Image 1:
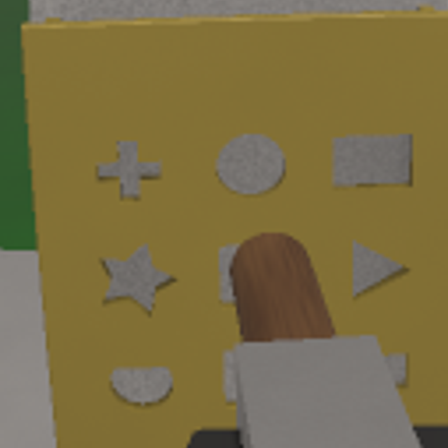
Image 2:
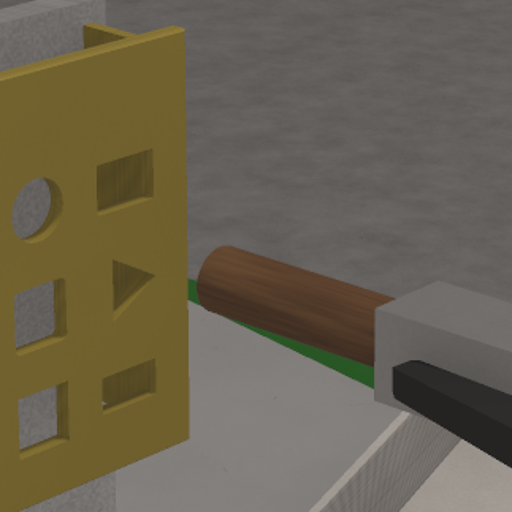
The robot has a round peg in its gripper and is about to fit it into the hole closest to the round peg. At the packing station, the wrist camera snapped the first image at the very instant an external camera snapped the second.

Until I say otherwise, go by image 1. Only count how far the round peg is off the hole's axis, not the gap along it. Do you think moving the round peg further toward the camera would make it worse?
No
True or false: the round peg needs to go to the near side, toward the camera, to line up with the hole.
True
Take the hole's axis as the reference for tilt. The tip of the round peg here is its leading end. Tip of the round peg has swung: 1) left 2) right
1
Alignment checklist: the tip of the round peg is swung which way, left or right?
left
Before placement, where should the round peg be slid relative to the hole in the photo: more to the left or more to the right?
It should be slid more to the left.
